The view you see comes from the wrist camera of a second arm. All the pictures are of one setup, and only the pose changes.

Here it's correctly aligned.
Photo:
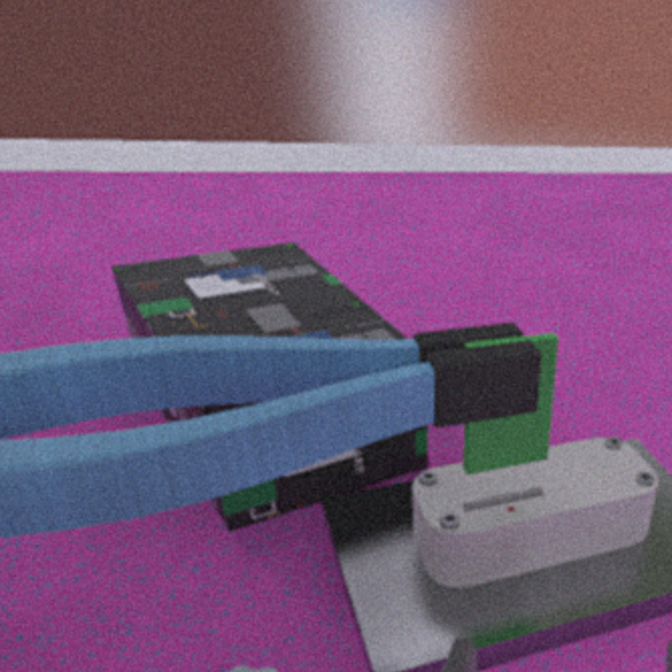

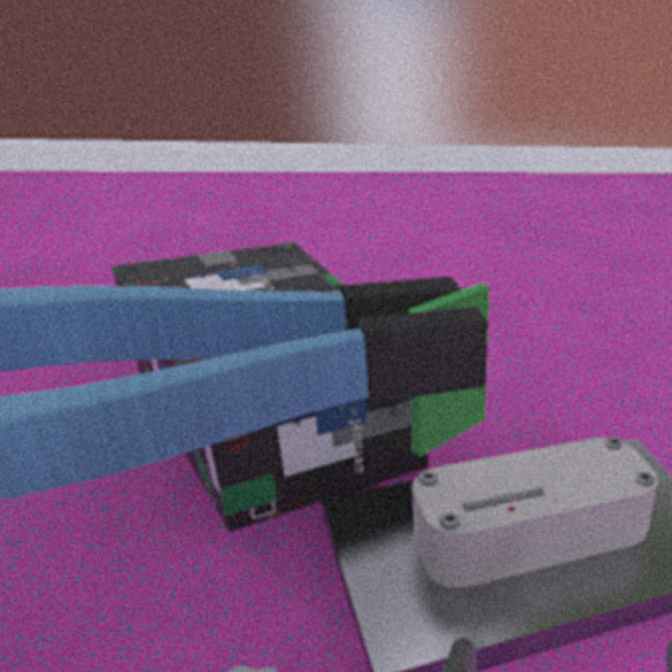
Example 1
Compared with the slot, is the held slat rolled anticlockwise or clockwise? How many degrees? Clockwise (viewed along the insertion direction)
anticlockwise, 28°
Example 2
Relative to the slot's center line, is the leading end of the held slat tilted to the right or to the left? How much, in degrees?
0°
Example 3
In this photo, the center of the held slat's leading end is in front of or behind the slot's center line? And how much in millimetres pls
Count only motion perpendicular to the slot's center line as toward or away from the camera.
in front, 6 mm
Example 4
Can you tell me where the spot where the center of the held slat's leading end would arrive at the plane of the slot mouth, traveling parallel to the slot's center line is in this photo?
(450, 510)

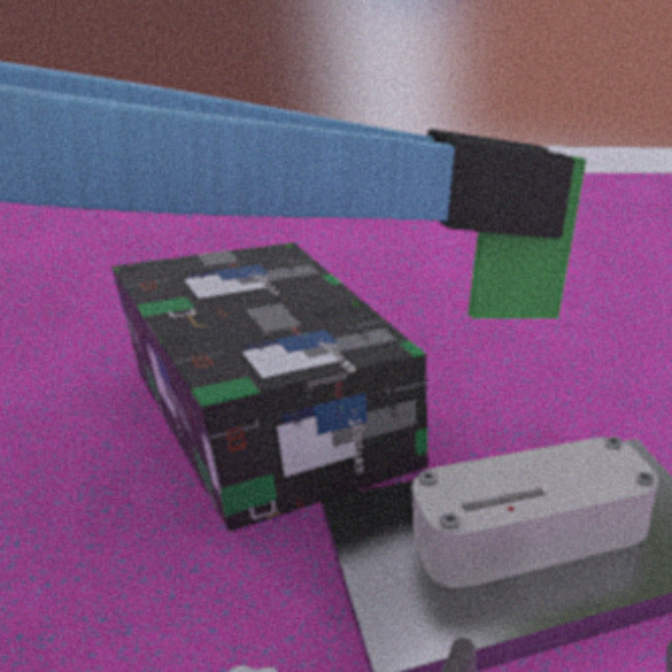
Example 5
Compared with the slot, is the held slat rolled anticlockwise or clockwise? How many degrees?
anticlockwise, 6°
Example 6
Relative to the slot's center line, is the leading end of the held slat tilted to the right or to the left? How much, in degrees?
left, 5°
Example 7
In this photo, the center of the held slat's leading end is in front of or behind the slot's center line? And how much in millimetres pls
0 mm
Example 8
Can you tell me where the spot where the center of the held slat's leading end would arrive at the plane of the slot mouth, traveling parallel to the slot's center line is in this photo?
(504, 498)

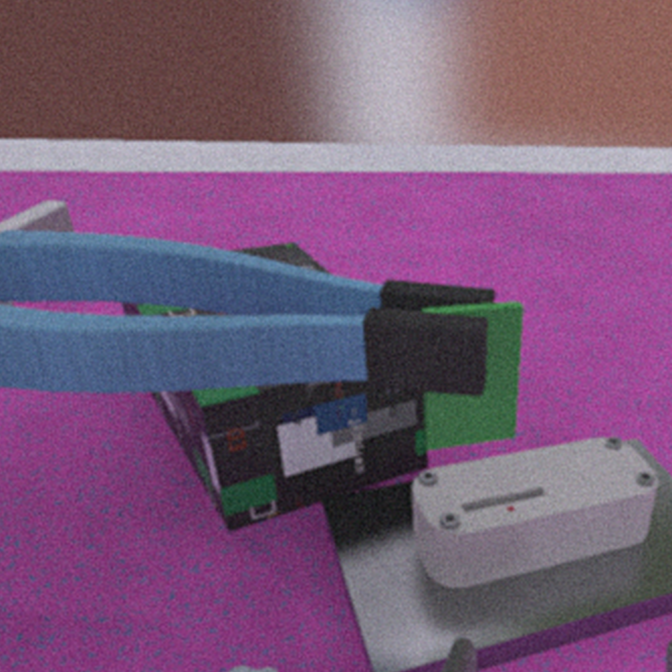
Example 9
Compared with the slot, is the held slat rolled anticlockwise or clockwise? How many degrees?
clockwise, 3°
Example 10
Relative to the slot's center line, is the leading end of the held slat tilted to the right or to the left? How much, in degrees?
0°
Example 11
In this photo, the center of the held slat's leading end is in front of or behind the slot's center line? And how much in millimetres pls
in front, 4 mm
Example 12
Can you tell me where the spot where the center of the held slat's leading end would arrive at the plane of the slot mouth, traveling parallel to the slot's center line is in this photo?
(469, 506)
